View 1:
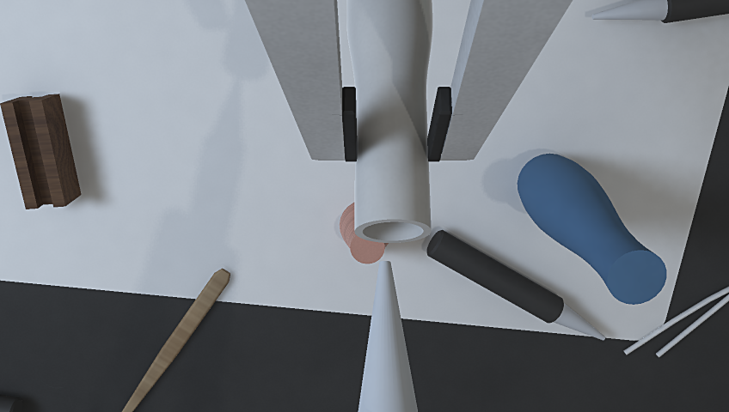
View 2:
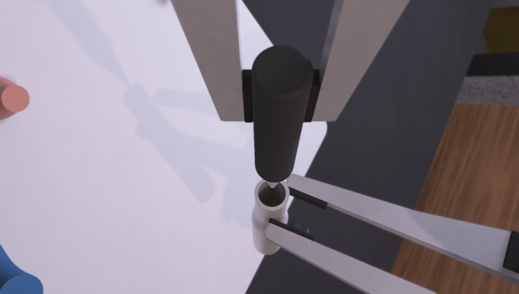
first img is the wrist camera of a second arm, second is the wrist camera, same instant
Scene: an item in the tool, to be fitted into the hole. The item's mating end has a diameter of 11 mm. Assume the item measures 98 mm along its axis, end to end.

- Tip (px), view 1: [385, 262]
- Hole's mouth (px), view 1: [392, 231]
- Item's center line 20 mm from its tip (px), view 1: [387, 367]
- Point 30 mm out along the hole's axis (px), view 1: [395, 389]
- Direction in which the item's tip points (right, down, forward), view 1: [-0.01, -0.94, 0.35]
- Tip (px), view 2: [272, 185]
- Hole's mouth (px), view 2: [271, 193]
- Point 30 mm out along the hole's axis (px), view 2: [274, 172]
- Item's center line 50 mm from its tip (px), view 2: [276, 144]
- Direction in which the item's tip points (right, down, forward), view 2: [0.00, 0.34, 0.94]
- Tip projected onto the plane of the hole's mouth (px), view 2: [272, 189]
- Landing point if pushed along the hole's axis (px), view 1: [384, 232]
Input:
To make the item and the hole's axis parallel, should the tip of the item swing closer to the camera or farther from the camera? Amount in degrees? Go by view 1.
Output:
0.0°
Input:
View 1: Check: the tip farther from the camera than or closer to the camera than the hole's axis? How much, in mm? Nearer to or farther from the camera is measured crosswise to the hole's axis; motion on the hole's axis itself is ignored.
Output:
Farther, 0.6 mm
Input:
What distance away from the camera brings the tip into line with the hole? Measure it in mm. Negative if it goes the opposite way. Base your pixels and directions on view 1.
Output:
-0.6
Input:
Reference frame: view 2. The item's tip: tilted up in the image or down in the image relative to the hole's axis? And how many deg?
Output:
Up, 0.5°
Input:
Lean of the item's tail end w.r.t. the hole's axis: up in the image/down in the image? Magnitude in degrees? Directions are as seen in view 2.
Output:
Down, 0.5°
